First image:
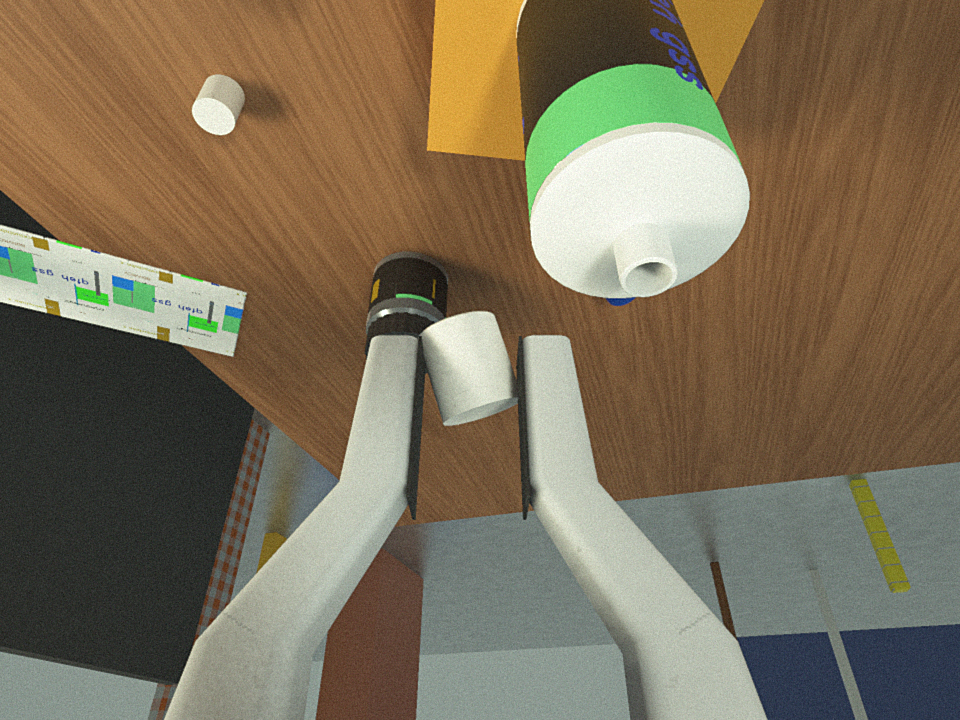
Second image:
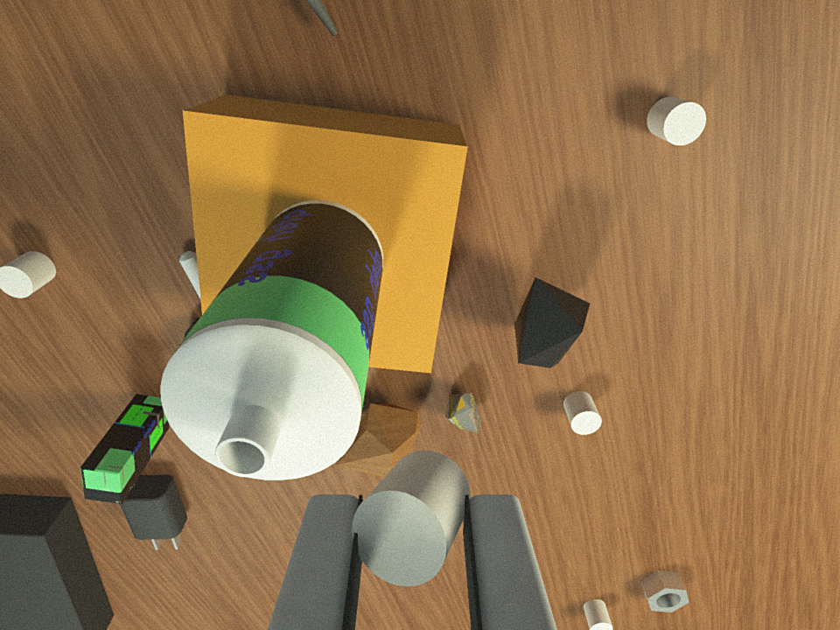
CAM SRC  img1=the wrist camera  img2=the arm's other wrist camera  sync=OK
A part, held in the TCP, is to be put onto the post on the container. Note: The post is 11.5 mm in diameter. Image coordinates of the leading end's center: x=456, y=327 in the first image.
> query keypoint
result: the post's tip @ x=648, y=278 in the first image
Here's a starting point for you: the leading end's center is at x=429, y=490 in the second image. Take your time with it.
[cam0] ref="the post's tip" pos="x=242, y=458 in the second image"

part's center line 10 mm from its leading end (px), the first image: x=471, y=375
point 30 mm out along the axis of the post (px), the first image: x=677, y=404
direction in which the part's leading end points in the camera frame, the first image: [-0.31, -0.92, 0.23]
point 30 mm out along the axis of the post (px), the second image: x=185, y=596
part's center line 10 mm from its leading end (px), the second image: x=412, y=515
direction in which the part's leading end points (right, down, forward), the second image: [0.31, -0.12, 0.94]
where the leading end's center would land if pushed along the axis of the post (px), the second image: x=428, y=449
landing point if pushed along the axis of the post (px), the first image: x=457, y=287
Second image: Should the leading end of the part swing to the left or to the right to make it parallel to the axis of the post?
left
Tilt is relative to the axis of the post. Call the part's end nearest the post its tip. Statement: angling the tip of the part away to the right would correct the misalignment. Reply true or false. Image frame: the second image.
false
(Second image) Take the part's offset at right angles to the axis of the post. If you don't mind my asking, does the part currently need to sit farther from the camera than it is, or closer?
farther
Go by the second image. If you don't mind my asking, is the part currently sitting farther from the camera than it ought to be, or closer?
closer
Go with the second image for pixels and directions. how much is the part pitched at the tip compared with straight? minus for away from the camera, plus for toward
-17.8°
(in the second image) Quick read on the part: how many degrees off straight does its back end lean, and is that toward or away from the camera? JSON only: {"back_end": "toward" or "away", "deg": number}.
{"back_end": "toward", "deg": 17.8}
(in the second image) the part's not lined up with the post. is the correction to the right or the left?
to the left
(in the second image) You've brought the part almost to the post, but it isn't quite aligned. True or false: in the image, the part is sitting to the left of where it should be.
False
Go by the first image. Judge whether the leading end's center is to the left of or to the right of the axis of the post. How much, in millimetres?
38.8 mm left
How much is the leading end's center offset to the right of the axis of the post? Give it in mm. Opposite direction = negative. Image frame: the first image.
-38.8
